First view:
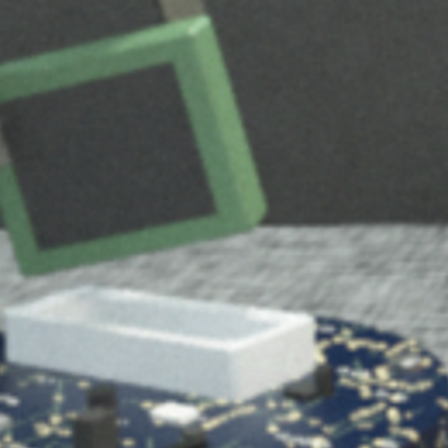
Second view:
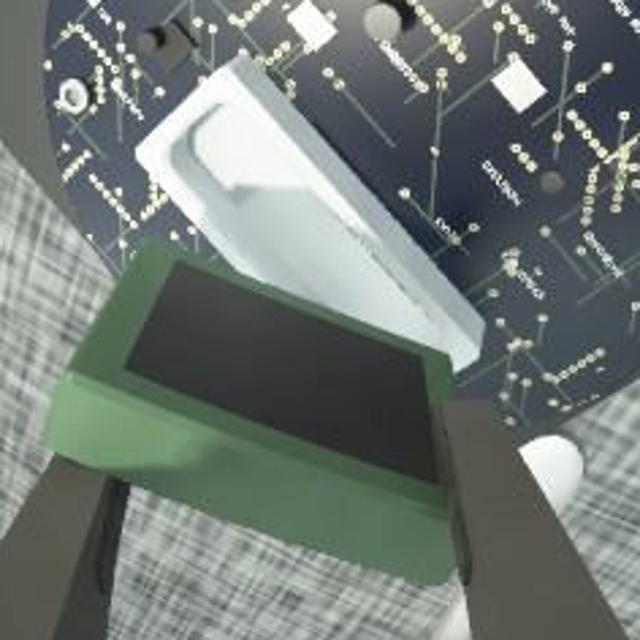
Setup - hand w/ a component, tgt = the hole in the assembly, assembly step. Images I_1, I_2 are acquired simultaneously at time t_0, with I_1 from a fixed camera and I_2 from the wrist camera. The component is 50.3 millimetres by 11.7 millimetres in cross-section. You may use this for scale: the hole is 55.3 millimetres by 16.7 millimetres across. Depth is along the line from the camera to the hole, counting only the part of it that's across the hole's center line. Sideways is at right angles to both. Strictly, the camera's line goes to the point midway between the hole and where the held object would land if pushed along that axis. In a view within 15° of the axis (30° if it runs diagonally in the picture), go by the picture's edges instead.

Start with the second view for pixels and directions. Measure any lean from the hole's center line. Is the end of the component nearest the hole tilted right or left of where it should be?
left
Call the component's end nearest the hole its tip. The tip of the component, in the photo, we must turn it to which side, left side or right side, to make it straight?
right
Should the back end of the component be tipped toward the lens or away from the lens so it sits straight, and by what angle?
Away from the lens, 10°
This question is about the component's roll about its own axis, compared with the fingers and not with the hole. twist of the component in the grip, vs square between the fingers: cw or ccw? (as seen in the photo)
cw
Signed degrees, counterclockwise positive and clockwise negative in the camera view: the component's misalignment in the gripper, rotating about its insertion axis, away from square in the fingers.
-25°
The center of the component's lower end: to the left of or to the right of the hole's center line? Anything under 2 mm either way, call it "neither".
Right
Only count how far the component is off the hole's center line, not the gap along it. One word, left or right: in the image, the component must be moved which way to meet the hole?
left
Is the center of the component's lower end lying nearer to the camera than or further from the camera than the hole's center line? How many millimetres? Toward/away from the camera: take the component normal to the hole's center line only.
Further, 5.1 mm
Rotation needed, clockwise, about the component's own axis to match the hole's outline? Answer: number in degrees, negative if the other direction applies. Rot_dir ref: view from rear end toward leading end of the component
24
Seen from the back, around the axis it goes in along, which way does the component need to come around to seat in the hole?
Clockwise
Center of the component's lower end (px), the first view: (144, 246)
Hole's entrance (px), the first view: (153, 315)
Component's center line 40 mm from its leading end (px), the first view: (85, 54)
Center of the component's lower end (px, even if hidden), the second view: (288, 326)
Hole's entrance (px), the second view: (305, 255)
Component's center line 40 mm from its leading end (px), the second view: (262, 491)
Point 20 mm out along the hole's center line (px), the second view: (266, 317)
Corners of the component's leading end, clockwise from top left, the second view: (150, 238), (446, 356), (419, 405), (130, 292)
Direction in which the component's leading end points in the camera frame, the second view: [0.02, -0.25, 0.97]
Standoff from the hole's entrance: 12.0 mm
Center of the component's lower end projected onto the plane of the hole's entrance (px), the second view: (310, 289)
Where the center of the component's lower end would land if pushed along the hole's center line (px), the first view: (148, 308)
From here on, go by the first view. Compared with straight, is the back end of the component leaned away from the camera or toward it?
Toward the camera
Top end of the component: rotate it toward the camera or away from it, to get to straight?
Away
